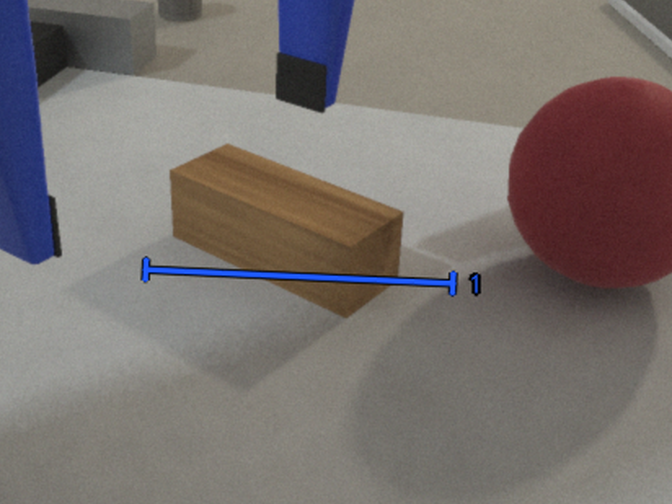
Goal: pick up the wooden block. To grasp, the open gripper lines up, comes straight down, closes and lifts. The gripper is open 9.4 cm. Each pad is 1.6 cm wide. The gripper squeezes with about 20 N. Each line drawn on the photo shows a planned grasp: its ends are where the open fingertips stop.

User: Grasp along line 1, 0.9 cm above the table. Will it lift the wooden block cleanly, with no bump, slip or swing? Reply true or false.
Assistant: false
